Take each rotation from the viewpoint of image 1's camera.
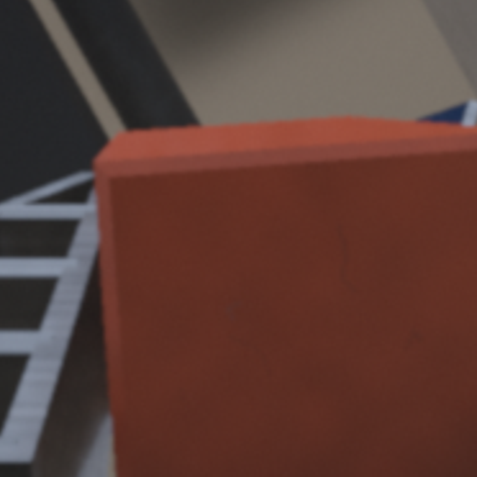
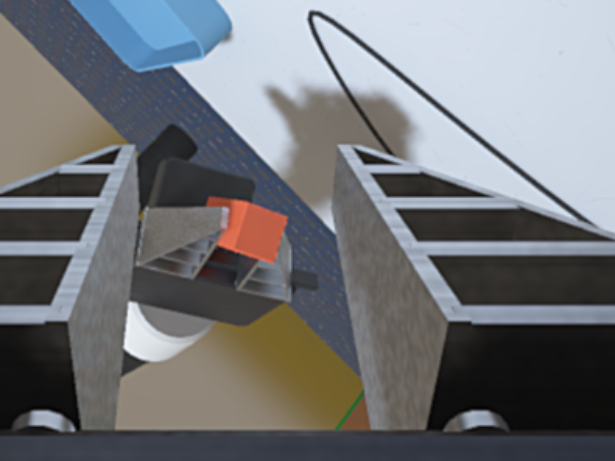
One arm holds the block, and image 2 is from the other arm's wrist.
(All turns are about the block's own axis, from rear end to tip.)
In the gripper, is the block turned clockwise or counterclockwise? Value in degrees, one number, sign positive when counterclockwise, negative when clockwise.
+4
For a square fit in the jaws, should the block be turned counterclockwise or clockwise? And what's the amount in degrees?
Clockwise, 4°
